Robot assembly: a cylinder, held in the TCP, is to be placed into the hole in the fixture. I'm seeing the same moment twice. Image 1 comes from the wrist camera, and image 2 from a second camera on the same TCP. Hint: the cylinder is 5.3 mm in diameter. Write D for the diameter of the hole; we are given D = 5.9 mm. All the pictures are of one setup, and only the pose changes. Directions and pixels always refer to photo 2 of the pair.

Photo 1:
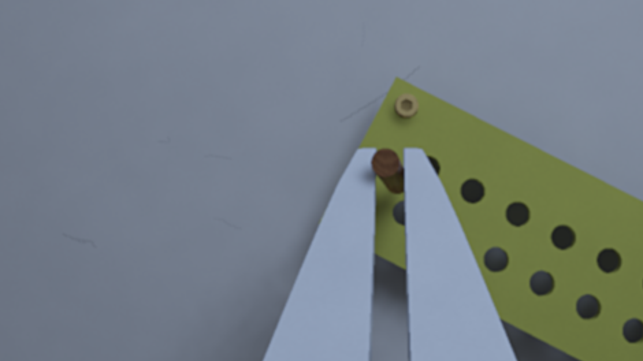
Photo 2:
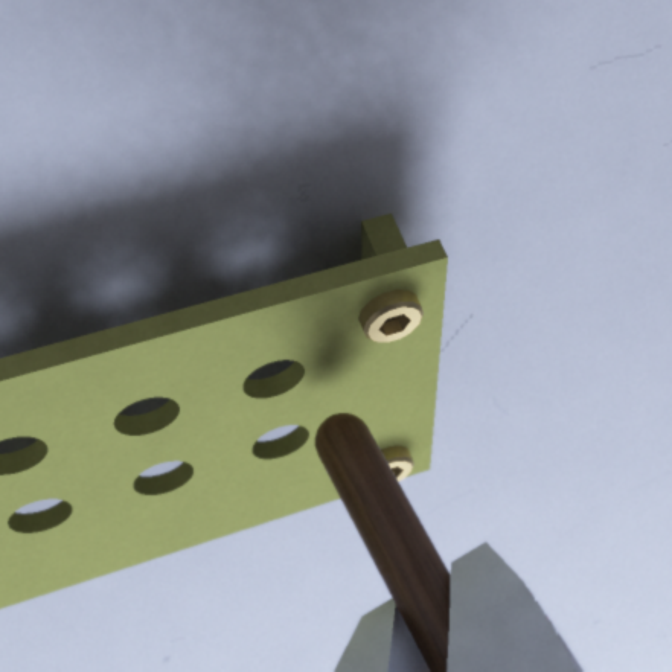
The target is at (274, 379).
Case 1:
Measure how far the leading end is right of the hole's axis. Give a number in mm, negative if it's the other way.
+3.7
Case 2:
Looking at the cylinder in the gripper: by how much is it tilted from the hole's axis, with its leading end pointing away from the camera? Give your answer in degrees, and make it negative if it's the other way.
+0.3
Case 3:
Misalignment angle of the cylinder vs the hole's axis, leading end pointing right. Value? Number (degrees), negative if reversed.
-7.0
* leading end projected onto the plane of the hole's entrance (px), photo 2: (321, 393)
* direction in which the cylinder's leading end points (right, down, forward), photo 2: [-0.47, -0.68, 0.56]
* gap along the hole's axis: 3.0 mm

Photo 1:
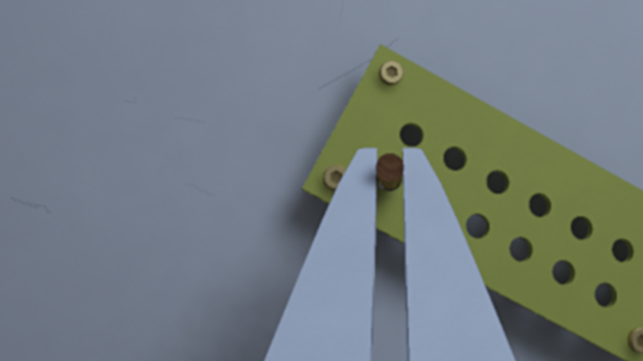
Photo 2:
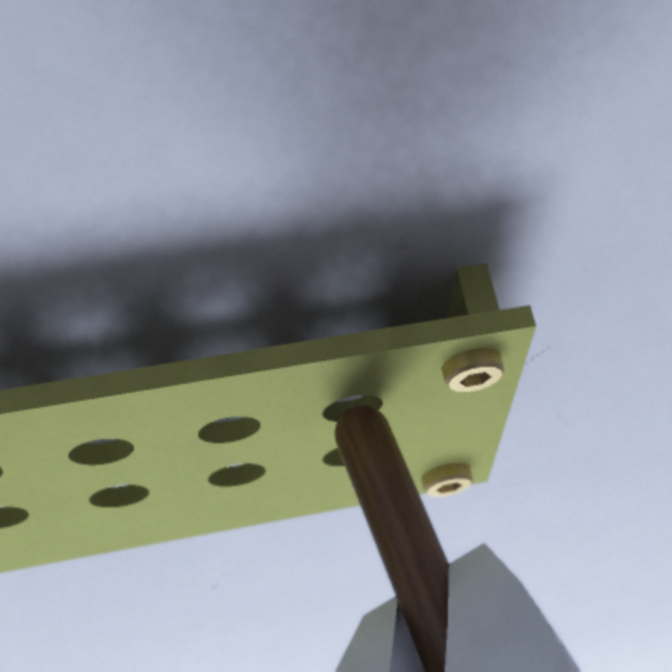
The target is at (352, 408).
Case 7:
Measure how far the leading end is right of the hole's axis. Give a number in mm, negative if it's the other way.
0.0
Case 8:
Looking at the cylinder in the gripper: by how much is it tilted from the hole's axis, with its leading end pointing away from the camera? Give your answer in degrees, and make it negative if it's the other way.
+8.9
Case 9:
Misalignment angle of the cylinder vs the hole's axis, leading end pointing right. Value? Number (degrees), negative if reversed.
-9.5
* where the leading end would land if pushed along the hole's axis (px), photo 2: (353, 408)
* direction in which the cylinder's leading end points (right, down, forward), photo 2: [-0.37, -0.70, 0.61]
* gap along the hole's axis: 0.3 mm

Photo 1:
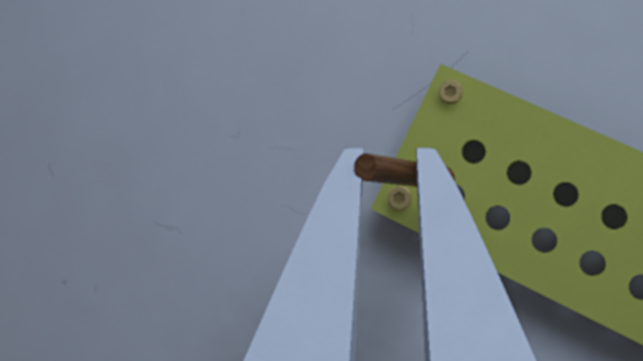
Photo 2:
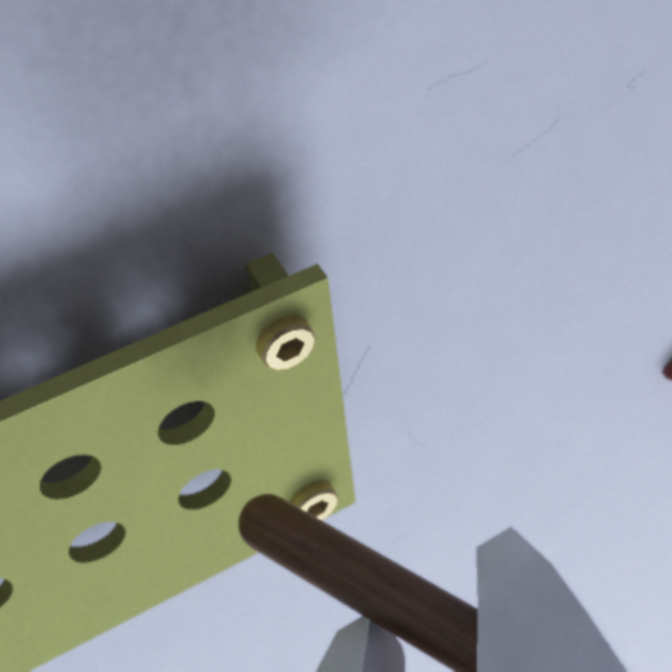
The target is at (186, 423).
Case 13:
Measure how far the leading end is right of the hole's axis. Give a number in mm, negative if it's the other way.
+0.9
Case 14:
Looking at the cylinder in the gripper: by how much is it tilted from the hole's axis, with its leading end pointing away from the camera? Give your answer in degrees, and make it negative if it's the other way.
+7.2
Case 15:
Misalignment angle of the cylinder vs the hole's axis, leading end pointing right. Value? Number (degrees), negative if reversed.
-23.4
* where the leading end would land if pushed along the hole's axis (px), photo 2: (204, 435)
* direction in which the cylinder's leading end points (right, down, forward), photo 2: [-0.79, -0.28, 0.55]
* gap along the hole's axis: 10.1 mm

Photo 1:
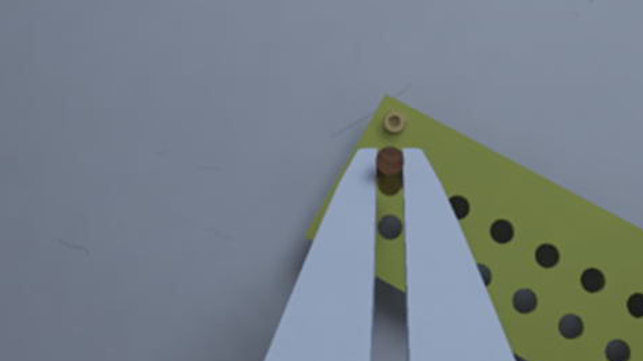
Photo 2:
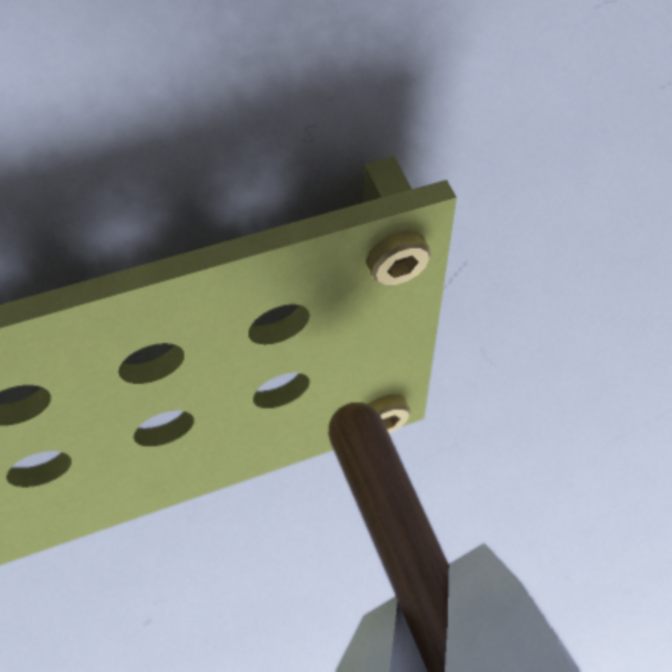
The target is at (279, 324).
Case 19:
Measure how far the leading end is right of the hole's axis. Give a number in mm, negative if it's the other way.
+2.7
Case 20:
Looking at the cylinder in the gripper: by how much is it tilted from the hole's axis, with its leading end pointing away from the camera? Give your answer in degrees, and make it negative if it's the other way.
-1.0
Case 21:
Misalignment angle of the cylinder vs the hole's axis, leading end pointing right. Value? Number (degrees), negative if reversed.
-0.3
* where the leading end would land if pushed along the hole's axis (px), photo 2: (323, 355)
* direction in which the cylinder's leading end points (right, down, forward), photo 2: [-0.41, -0.74, 0.53]
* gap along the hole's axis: 6.1 mm

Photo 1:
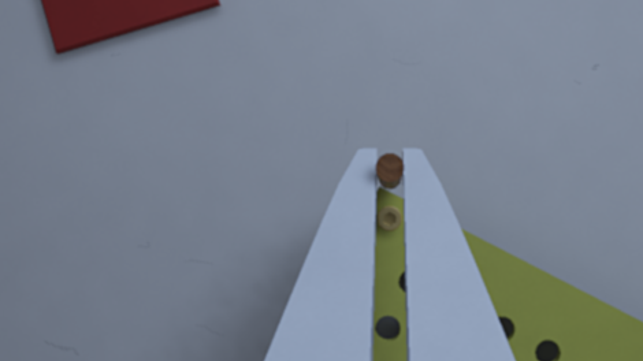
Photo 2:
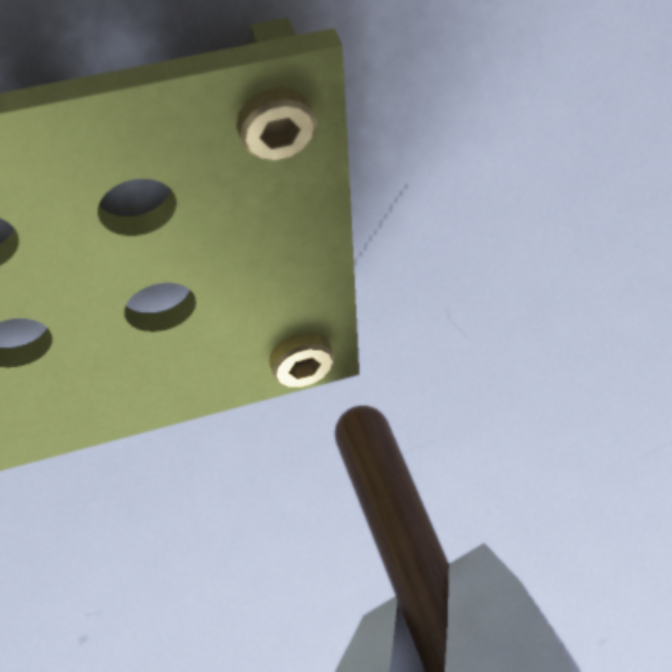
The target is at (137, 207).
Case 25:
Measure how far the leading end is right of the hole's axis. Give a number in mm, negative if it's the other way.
+12.1
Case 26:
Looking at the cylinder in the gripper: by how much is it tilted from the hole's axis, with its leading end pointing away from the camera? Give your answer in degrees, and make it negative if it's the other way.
-2.5
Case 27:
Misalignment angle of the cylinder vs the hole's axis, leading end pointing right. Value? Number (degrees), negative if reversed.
-2.3
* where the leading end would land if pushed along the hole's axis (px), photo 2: (347, 395)
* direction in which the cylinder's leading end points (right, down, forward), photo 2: [-0.37, -0.70, 0.61]
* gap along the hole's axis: 2.0 mm

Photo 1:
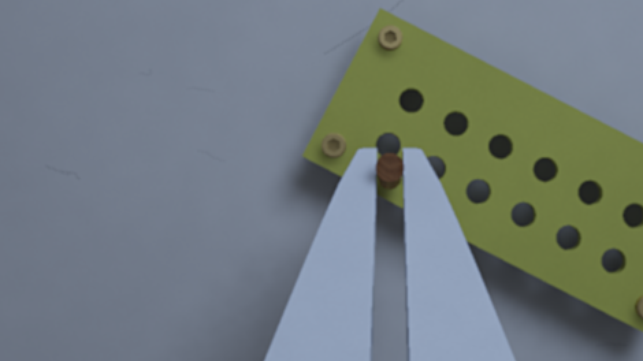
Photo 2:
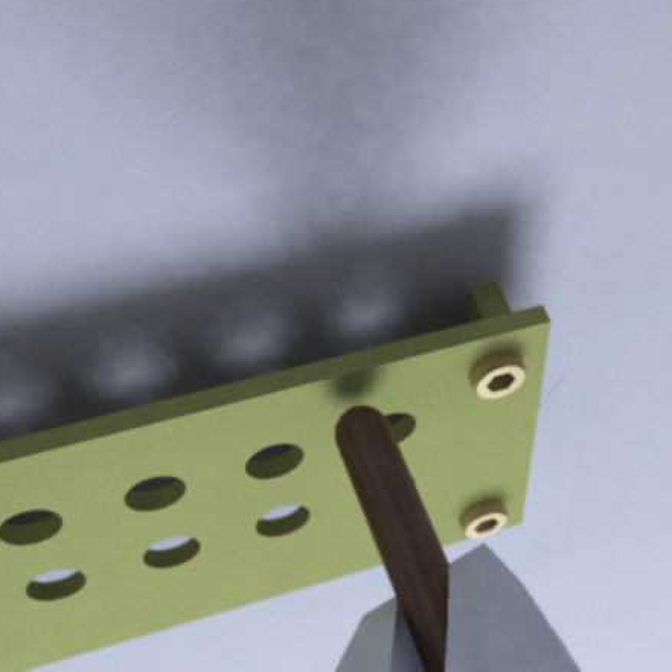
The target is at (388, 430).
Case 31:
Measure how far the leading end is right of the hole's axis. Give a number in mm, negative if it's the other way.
-2.6
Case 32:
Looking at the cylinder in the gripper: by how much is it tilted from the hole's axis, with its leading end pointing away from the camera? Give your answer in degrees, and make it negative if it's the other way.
-1.6
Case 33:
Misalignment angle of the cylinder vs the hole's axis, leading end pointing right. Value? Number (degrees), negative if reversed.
-2.9
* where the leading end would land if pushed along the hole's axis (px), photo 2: (350, 402)
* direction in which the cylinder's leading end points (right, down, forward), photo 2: [-0.37, -0.70, 0.61]
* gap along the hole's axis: 1.1 mm
